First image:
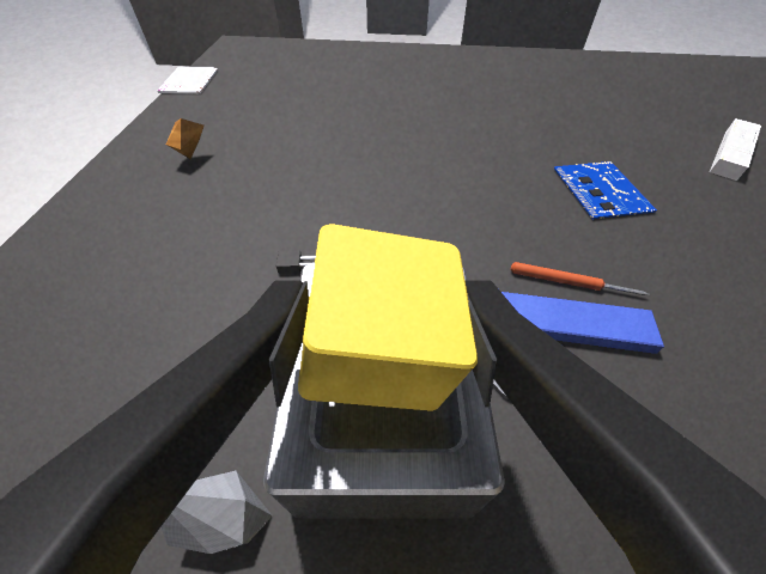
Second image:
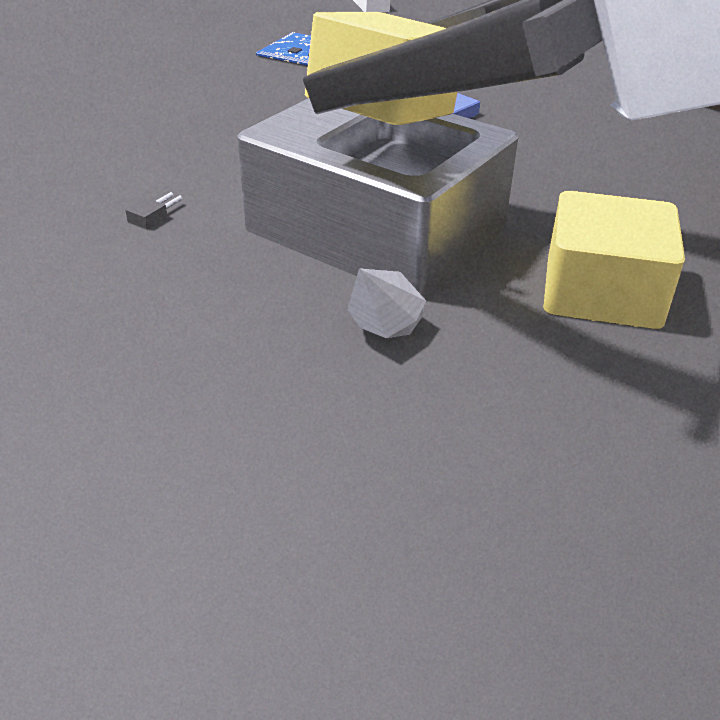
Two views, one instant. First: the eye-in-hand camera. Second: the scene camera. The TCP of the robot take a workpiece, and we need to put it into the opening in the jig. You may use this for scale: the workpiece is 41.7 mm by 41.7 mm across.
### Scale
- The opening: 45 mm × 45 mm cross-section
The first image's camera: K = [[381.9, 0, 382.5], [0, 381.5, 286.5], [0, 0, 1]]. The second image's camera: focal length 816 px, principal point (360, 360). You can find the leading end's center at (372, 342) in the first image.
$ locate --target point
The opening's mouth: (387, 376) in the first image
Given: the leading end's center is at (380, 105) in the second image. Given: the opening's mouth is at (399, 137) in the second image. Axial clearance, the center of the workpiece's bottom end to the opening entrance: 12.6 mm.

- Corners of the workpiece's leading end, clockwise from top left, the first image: (315, 283), (428, 299), (439, 410), (298, 397)
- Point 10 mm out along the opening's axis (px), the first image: (387, 362)
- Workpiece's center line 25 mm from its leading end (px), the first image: (391, 294)
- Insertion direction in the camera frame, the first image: [0.00, 0.63, 0.77]
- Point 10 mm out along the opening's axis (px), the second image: (400, 111)
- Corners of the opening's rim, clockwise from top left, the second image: (314, 142), (383, 104), (481, 132), (417, 176)
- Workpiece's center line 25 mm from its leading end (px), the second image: (391, 32)
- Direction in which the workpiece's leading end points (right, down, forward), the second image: [-0.15, 0.86, 0.49]
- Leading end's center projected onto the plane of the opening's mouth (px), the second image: (379, 138)
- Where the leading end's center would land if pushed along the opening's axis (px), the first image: (373, 361)

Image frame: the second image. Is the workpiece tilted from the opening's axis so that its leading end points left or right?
Left

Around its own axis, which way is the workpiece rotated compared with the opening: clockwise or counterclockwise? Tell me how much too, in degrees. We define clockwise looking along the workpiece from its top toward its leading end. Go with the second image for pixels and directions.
0°

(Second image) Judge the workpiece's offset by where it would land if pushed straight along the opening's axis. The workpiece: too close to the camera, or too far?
Too close

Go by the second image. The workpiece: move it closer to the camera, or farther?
Farther

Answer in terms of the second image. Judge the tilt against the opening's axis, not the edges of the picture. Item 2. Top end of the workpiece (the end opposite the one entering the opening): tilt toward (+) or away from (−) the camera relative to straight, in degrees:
-10°

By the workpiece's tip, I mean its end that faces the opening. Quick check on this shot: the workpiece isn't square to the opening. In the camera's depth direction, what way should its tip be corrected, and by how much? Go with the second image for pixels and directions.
Away from the camera, 10°

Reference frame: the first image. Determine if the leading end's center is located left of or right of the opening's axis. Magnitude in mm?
Left, 5 mm

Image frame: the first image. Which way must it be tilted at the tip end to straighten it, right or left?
right
